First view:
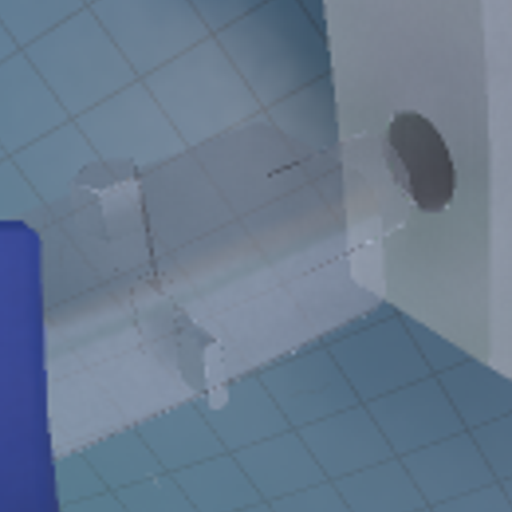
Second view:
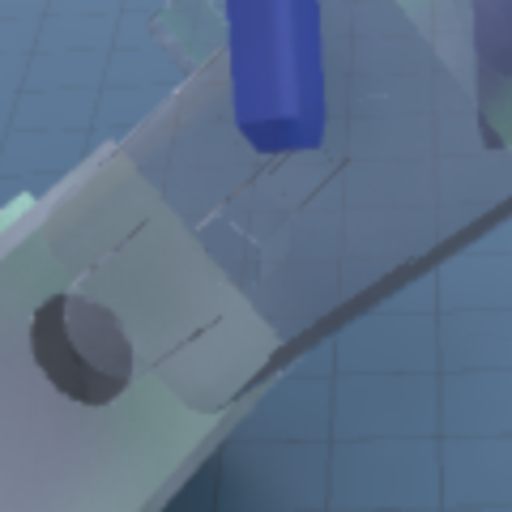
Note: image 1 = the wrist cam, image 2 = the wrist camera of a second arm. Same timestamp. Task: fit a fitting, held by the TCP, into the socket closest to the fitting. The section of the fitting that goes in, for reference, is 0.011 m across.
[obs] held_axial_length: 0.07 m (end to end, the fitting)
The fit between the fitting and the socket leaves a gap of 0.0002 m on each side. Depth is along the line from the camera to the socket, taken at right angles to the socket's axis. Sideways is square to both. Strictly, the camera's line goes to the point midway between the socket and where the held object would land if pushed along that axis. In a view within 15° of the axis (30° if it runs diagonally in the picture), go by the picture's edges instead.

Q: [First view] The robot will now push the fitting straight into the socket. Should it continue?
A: Yes. It's lined up and straight, so guide it straight in.
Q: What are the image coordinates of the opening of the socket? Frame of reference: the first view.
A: [418, 162]
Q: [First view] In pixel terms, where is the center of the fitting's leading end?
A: [381, 179]
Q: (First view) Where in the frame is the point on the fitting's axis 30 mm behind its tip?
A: [137, 289]
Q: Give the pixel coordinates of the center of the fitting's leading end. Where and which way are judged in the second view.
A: [111, 327]
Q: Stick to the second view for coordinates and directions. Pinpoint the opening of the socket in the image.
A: [83, 349]
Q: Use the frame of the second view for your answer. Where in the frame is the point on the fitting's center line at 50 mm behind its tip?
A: [458, 52]
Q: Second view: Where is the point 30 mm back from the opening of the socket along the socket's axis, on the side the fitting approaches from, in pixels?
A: [258, 209]
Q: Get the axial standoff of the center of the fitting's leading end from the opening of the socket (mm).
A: 5 mm
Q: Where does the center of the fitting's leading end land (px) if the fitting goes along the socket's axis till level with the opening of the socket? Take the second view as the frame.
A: [84, 349]
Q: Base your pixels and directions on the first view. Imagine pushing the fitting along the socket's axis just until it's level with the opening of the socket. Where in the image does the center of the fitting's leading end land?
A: [417, 162]
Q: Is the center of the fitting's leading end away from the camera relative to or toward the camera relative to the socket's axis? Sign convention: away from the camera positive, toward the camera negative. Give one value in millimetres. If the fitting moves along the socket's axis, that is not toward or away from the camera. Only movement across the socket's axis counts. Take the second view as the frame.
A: 0
